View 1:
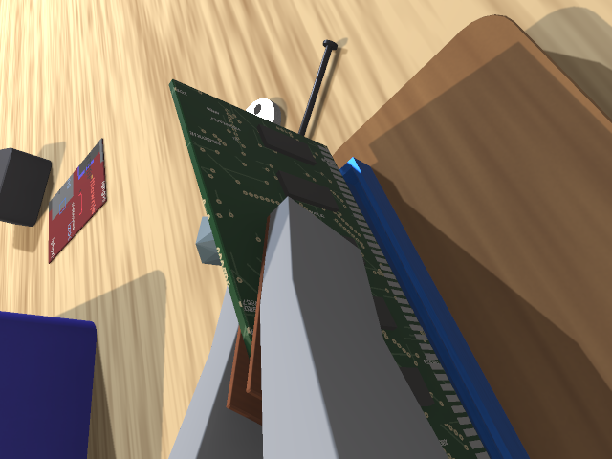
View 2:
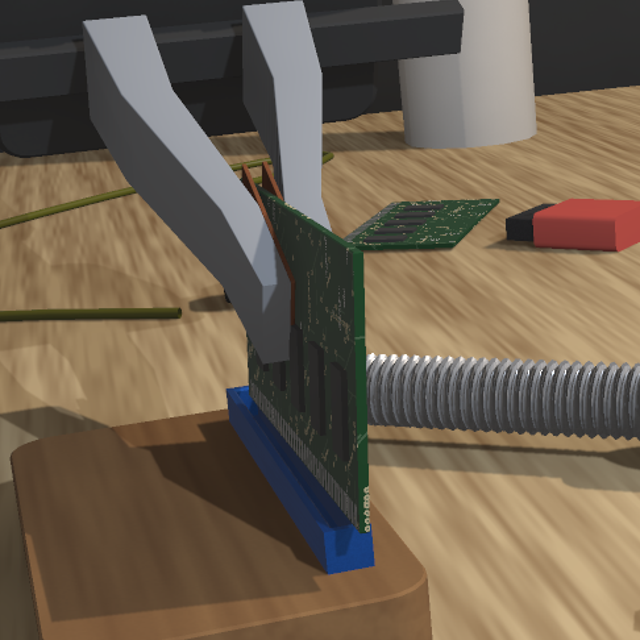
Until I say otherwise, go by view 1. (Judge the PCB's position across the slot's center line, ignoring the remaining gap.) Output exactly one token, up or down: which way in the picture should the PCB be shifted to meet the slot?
down
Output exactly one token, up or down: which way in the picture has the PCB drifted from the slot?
up
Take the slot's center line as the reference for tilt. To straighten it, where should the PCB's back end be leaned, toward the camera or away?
It should be leaned toward the camera.
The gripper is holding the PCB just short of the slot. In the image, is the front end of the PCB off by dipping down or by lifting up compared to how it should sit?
up
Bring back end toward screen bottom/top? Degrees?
Toward screen top, 3°
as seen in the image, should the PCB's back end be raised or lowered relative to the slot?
it should be raised.
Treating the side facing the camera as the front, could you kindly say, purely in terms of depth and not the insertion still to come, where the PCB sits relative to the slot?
Behind it
